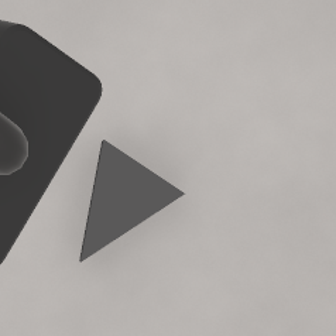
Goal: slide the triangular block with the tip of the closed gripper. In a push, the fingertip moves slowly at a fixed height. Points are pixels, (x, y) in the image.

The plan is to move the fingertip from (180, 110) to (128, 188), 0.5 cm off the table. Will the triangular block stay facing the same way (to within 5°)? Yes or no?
Yes
